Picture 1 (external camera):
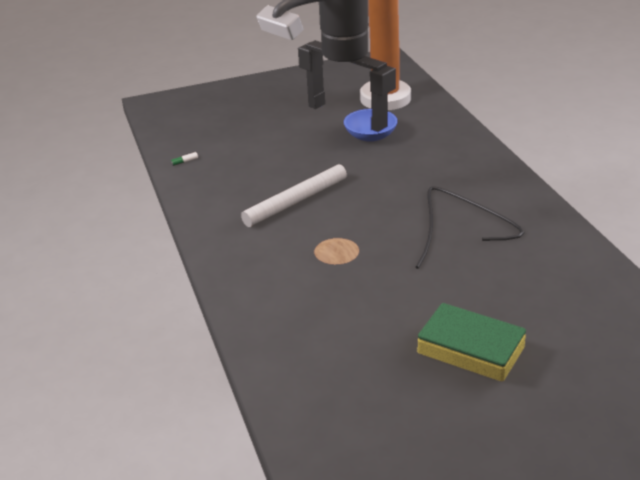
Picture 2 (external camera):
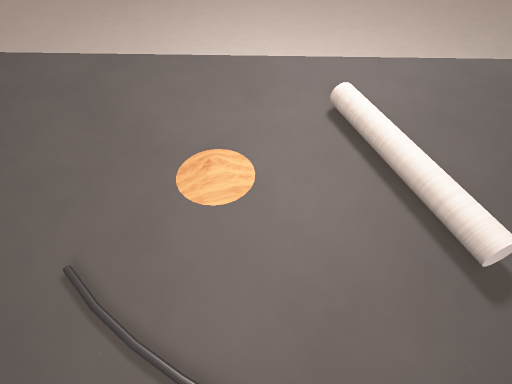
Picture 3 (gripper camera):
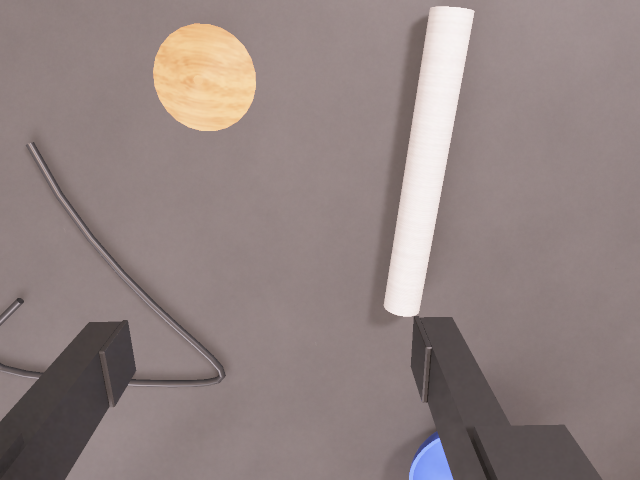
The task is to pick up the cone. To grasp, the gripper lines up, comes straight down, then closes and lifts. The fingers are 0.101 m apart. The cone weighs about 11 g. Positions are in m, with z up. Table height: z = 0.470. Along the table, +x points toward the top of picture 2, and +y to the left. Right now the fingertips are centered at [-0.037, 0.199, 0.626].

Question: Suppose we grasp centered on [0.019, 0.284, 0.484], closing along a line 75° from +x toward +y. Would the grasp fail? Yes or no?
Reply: Yes
